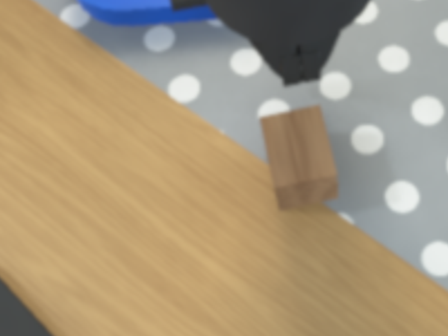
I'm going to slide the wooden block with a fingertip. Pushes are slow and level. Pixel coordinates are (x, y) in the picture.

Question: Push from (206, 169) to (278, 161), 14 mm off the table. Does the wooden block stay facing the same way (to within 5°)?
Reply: Yes.
